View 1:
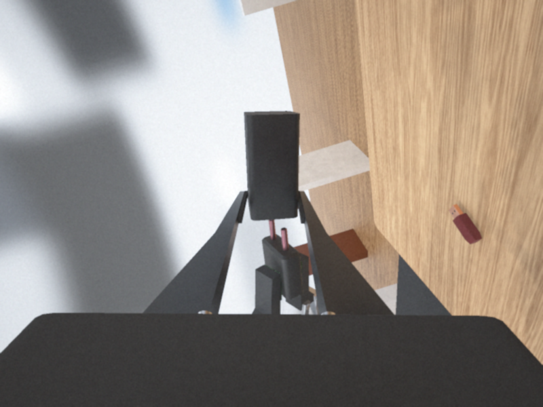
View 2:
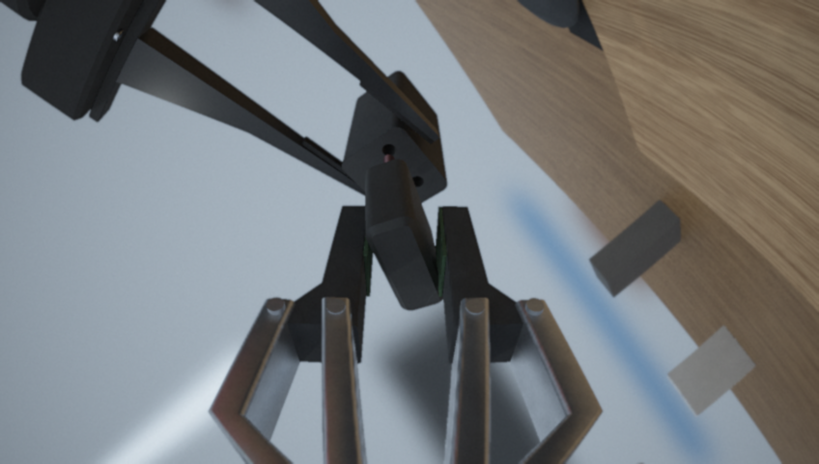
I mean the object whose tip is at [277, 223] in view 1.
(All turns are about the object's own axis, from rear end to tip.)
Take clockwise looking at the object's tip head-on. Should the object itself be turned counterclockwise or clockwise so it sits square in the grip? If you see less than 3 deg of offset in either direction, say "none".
counterclockwise

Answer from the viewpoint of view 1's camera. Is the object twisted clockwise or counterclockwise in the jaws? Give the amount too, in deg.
clockwise, 18.8 deg

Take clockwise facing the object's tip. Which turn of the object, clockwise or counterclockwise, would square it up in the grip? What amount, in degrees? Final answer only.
counterclockwise, 18.8 deg
